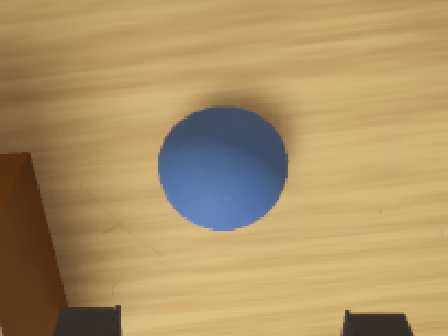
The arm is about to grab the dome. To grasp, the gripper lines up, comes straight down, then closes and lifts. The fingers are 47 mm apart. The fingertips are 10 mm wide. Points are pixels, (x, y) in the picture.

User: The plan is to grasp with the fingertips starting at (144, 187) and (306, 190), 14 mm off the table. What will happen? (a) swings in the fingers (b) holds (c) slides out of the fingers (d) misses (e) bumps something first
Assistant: c
